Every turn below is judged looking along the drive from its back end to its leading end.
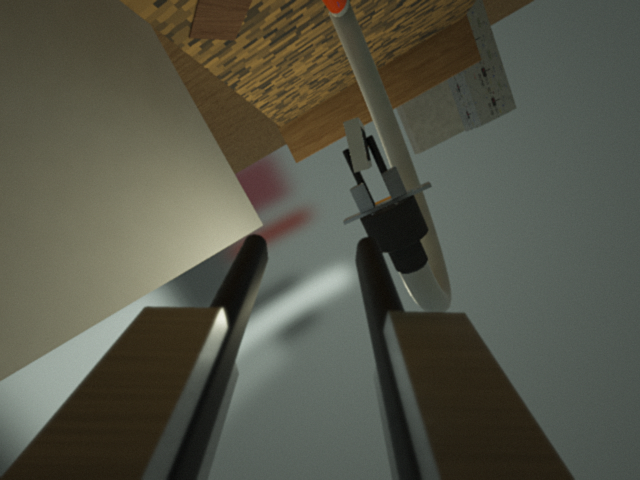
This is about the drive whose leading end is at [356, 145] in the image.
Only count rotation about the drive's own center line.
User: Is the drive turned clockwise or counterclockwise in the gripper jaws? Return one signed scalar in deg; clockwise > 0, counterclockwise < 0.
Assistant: -12
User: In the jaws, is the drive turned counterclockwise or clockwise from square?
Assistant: Counterclockwise
